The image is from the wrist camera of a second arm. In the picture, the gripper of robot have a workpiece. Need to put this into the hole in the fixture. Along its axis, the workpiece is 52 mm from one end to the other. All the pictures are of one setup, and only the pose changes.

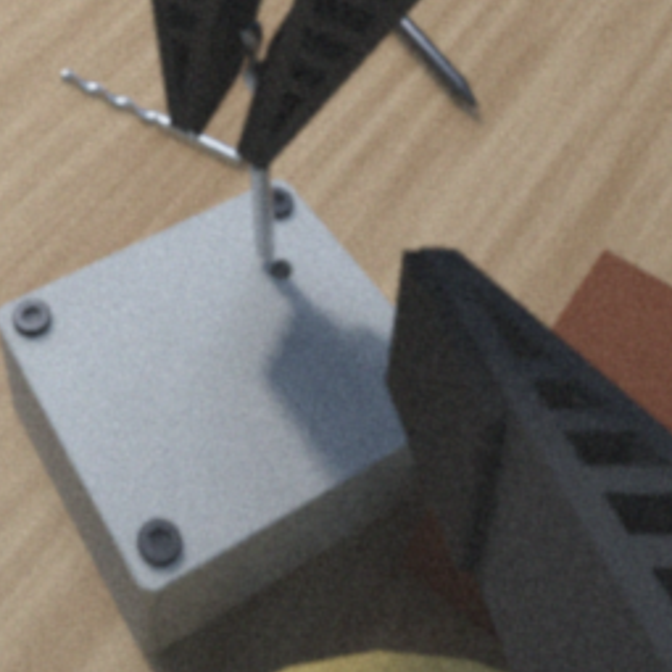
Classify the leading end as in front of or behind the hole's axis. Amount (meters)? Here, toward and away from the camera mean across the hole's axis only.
0.0009 m behind
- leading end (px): x=265, y=253
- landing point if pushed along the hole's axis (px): x=264, y=261
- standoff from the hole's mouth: 0.0026 m

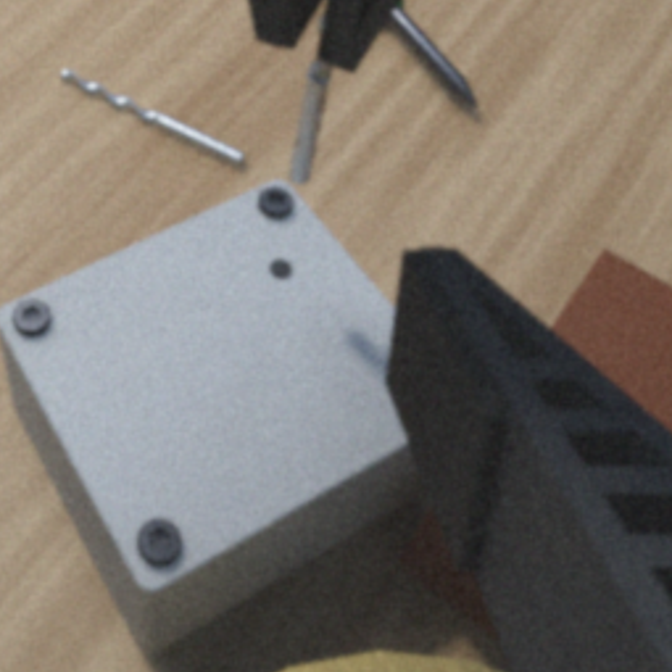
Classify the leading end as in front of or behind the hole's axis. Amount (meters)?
0.0000 m
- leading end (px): x=299, y=177
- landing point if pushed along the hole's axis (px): x=281, y=269
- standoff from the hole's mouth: 0.0264 m

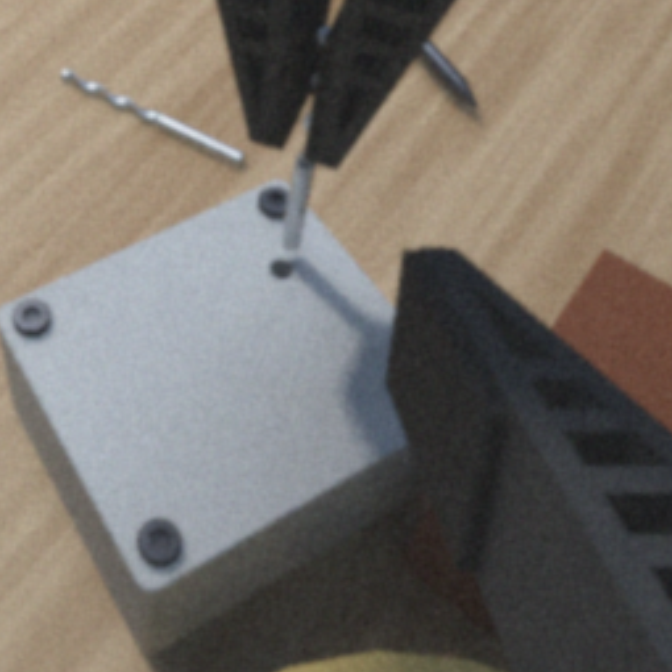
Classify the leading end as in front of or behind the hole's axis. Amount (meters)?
0.0032 m behind
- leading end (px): x=290, y=243
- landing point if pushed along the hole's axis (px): x=288, y=255
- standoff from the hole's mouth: 0.0036 m

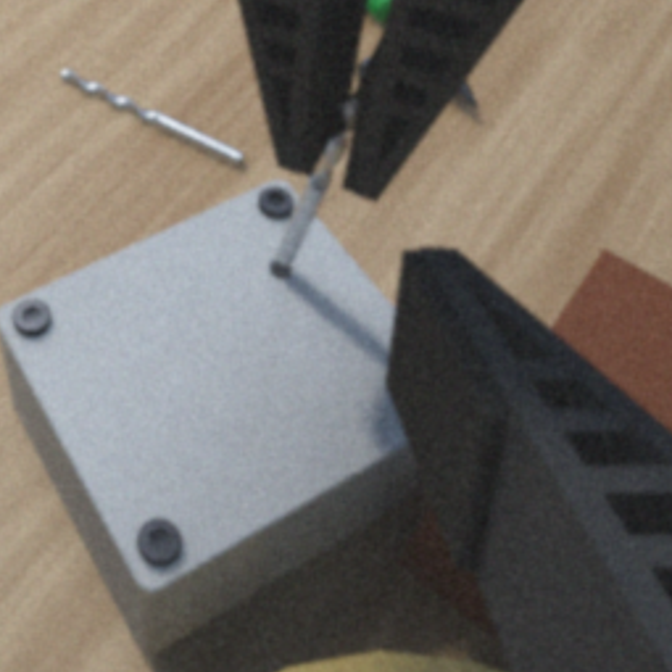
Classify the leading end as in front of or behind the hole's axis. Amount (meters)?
0.0001 m in front
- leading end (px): x=284, y=257
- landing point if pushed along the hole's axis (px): x=282, y=269
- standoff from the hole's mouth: 0.0039 m

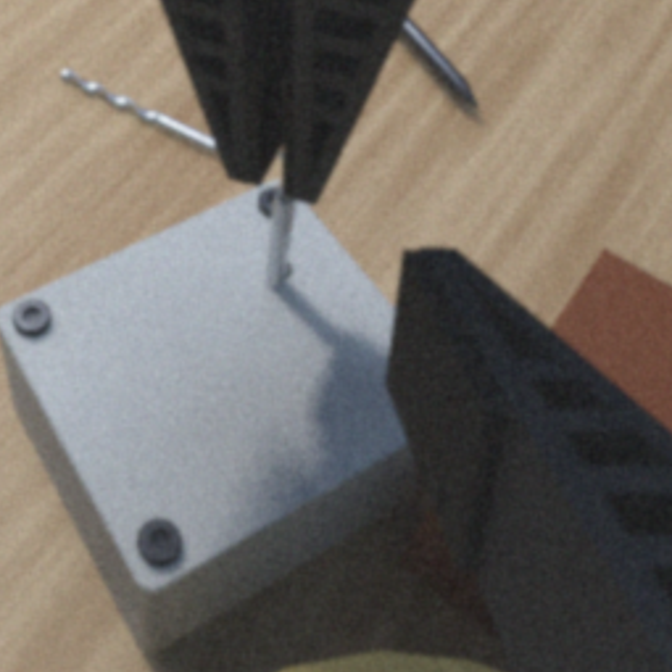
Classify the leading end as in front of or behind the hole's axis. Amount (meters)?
0.0027 m in front
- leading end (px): x=275, y=279
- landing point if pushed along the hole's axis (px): x=275, y=280
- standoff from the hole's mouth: 0.0005 m

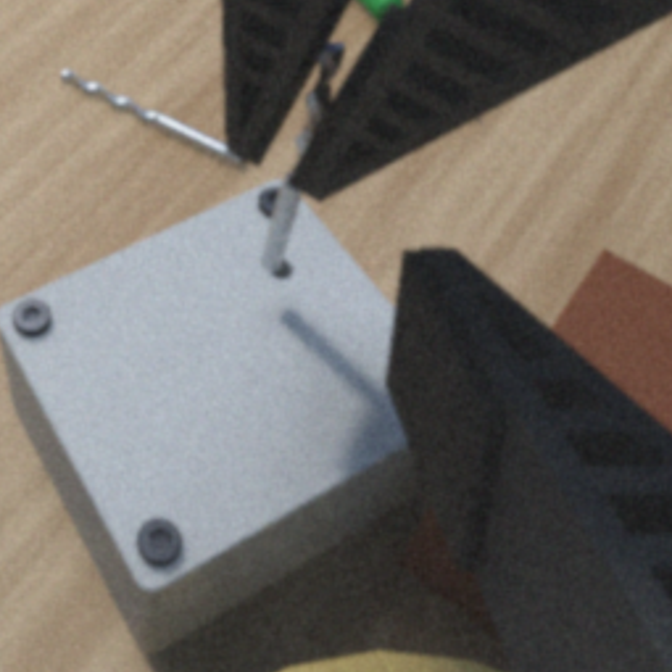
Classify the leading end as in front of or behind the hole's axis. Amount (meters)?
0.0057 m in front
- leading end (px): x=270, y=263
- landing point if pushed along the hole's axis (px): x=265, y=293
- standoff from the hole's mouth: 0.0092 m

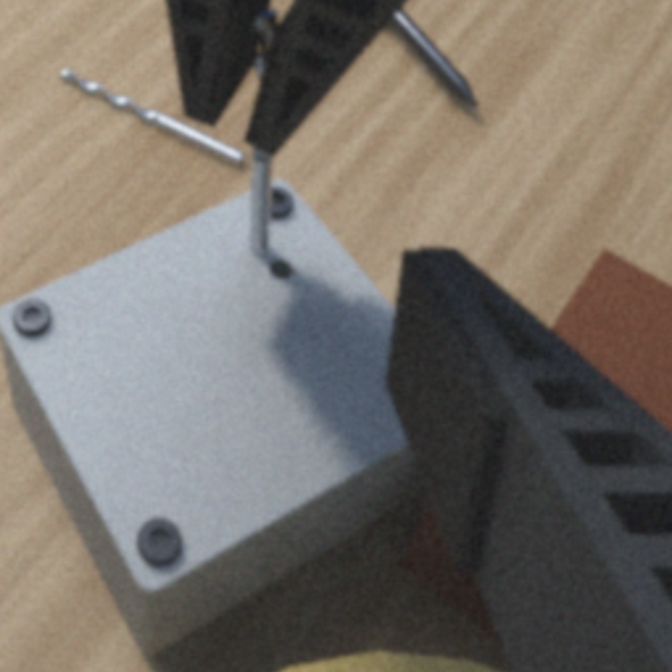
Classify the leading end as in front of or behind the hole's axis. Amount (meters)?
0.0037 m behind
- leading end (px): x=259, y=246
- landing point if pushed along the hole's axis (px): x=259, y=247
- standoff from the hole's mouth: 0.0003 m

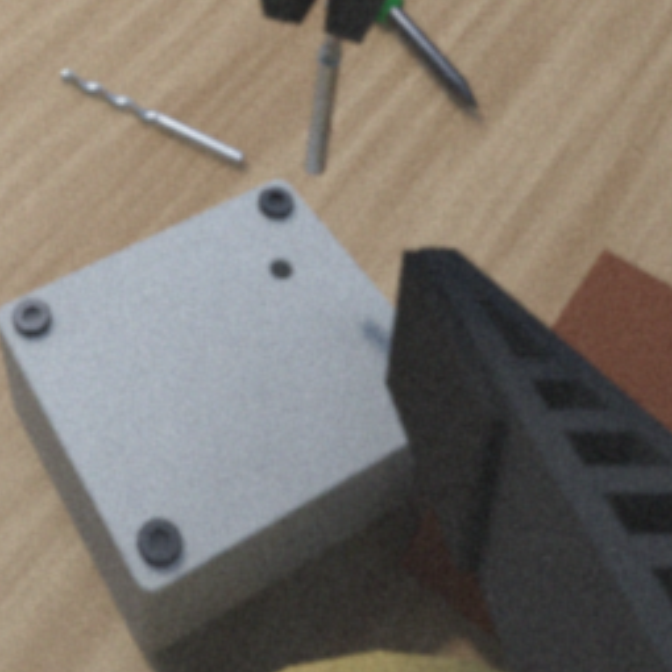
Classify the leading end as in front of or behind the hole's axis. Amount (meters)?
0.0022 m behind
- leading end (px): x=314, y=169
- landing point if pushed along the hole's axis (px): x=295, y=261
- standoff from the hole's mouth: 0.0264 m
